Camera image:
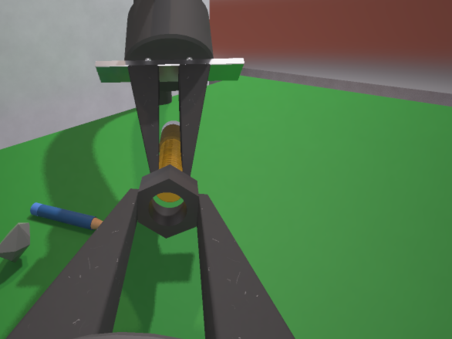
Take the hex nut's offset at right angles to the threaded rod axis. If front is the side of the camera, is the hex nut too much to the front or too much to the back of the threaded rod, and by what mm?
Too much to the front, 4 mm.
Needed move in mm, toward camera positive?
-4 mm
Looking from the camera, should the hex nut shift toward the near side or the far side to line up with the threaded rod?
Far side
